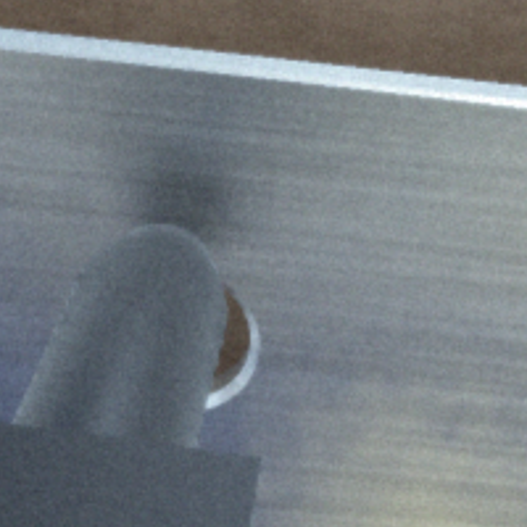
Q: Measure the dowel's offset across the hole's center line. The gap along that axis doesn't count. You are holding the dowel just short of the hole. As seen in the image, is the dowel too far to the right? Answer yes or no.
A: No
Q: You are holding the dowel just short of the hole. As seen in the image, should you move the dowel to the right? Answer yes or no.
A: Yes
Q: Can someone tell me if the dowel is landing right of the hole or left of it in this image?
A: It's landing left of it.
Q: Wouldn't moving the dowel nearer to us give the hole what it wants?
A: No
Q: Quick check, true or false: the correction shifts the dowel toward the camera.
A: False
